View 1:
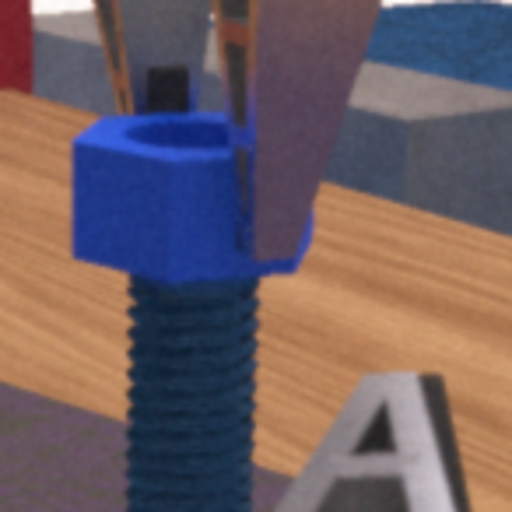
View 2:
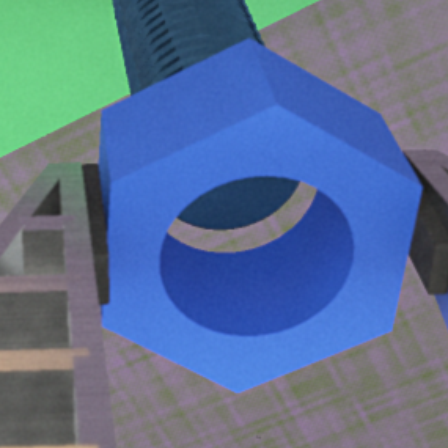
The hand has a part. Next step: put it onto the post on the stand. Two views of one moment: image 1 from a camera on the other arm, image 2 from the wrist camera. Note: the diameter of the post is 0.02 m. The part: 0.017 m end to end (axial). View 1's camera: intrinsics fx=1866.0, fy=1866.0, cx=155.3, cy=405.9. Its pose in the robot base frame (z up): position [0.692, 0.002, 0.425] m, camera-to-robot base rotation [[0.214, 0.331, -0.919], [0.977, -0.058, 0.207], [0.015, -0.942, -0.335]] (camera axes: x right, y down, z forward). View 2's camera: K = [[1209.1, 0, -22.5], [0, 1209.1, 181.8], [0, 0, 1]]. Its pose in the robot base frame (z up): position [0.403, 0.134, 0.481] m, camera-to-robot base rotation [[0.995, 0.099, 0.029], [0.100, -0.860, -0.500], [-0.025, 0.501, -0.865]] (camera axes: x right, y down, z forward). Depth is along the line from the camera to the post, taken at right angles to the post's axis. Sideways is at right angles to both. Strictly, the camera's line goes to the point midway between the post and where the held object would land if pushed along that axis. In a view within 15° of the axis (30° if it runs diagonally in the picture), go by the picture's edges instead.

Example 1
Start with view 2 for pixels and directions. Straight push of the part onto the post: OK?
Yes. It's lined up and straight, so push it straight on.

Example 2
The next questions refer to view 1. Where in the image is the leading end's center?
x=194, y=250

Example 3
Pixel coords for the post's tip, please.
x=194, y=273

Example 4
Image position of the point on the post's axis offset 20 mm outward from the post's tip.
x=197, y=137

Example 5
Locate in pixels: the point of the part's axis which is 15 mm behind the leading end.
x=196, y=148

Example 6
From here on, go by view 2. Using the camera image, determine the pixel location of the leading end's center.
x=231, y=180

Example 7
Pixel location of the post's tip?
x=227, y=166

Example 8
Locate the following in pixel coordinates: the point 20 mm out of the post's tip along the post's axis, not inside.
x=255, y=257

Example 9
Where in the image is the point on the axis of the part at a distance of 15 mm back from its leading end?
x=252, y=249

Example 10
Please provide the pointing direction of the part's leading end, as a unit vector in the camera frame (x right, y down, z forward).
[0.03, -0.50, 0.86]

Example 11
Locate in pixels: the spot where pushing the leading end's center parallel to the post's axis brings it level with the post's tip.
x=227, y=166

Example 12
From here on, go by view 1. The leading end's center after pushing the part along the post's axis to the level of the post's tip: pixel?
x=194, y=273
